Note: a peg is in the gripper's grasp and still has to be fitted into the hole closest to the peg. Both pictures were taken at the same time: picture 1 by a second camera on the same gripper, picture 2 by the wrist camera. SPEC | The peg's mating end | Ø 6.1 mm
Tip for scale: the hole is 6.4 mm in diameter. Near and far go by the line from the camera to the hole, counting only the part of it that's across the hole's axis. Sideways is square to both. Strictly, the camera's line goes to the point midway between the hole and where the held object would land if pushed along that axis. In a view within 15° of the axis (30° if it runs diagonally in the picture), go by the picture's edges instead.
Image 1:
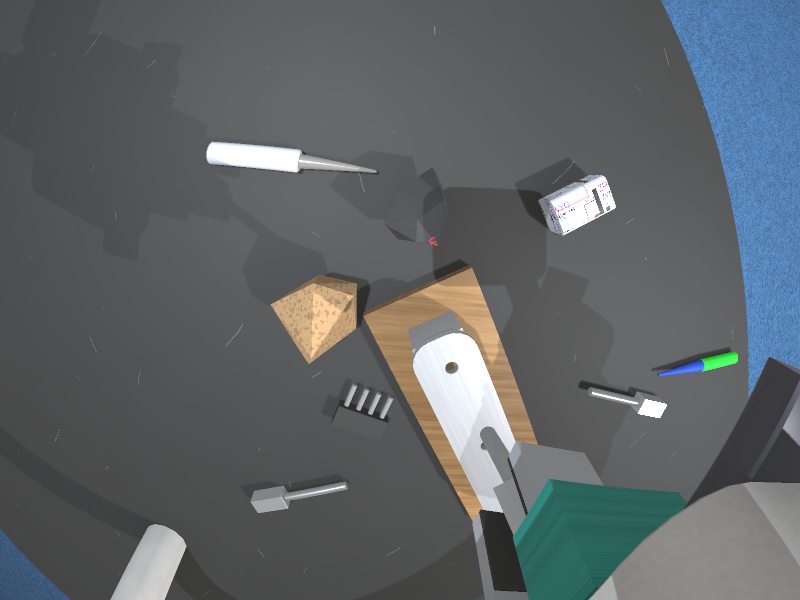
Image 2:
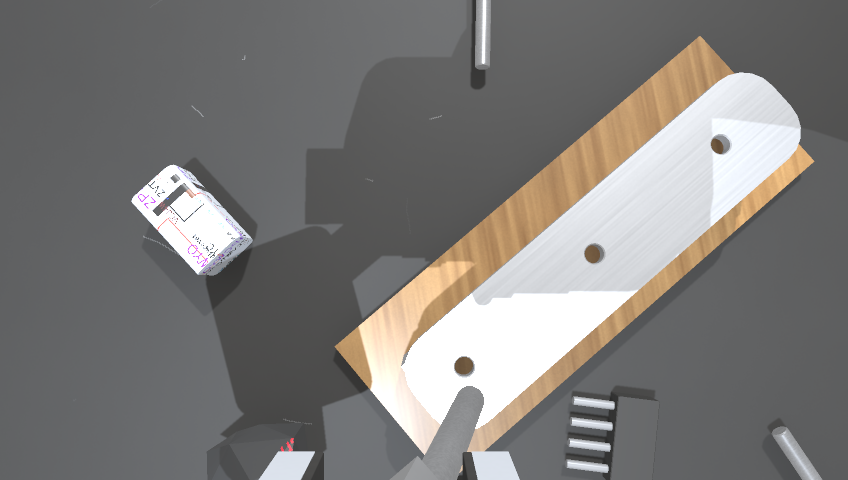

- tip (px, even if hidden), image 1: [487, 433]
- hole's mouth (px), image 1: [451, 368]
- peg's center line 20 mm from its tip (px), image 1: [499, 454]
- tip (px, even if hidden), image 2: [470, 399]
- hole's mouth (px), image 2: [464, 366]
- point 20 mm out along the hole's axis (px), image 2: [469, 377]
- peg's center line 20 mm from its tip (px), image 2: [454, 435]
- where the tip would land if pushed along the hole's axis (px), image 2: [454, 358]
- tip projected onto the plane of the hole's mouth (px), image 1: [458, 363]
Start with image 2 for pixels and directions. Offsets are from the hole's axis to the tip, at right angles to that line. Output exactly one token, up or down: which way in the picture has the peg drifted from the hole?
up
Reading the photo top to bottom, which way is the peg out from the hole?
Toward the top
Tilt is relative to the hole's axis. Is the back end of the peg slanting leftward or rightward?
It slants leftward.
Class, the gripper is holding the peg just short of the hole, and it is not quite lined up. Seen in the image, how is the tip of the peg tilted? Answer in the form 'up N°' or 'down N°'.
up 7°
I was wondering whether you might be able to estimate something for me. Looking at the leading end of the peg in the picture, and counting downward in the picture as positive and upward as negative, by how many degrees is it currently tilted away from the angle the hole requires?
-7°
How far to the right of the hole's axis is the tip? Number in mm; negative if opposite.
-3.3
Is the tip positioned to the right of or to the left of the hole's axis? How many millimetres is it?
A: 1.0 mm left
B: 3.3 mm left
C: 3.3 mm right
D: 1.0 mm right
B
